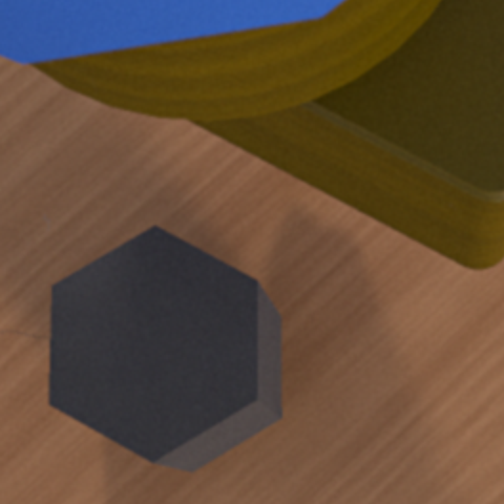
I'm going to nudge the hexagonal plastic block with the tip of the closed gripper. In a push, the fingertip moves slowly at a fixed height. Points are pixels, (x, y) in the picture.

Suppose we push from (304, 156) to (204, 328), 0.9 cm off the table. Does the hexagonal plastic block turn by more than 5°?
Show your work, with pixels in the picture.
In the picture, it goes mostly down.
The center of mass is at (175, 356). Projected to the push's height, it's at (185, 363).
The push's line passes through the center of mass.
Pushing down, through the center of mass, slides it with almost no turn.
Answer: No
